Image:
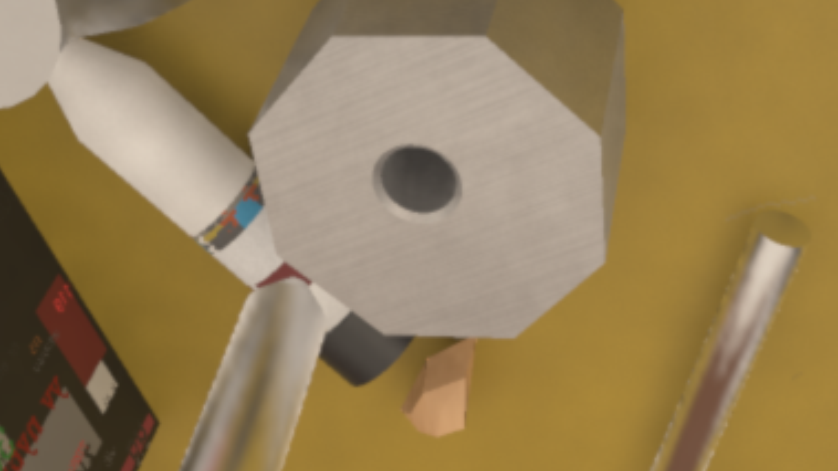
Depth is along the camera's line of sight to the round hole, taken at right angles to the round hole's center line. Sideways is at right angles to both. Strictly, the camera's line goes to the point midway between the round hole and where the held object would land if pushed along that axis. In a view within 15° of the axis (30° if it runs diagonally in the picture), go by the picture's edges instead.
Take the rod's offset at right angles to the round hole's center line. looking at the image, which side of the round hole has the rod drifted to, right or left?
left
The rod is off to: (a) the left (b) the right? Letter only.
a
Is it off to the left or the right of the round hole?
left
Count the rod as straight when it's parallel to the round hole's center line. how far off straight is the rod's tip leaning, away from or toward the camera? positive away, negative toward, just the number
+2°
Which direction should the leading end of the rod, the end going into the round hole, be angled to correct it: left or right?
right
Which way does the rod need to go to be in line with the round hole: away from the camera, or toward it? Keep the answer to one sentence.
It needs to go away from the camera.
